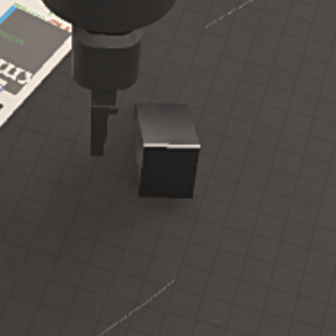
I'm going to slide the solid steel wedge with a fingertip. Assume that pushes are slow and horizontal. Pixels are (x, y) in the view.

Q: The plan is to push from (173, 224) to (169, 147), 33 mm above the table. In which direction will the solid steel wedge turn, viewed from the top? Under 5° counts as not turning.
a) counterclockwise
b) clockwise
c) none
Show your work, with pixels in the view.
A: In the view, it goes mostly up.
The center of mass is at (165, 147). Projected to the push's height, it's at (168, 127).
The push's line passes through the center of mass.
Pushing up, through the center of mass, slides it with almost no turn.
Answer: c
